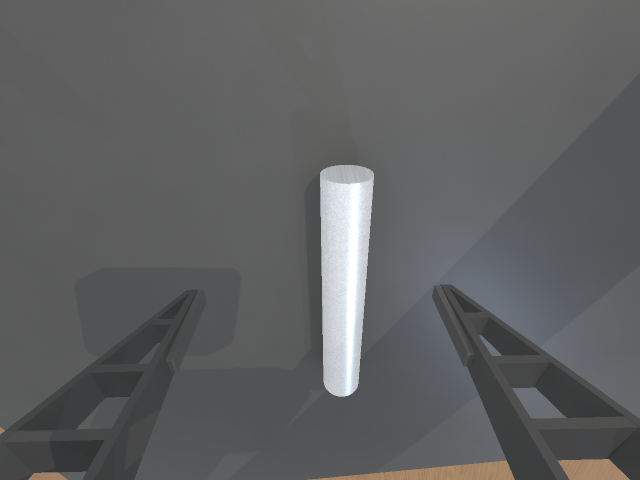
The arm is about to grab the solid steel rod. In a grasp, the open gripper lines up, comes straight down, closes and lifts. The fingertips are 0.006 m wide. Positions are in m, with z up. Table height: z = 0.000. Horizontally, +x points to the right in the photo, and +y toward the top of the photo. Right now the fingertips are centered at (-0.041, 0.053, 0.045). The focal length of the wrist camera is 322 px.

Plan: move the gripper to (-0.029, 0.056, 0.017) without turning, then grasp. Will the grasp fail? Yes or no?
Yes

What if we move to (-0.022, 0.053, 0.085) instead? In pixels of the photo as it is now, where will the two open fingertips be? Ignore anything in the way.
(233, 398) and (550, 391)

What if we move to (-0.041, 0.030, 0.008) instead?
(235, 281) and (401, 278)
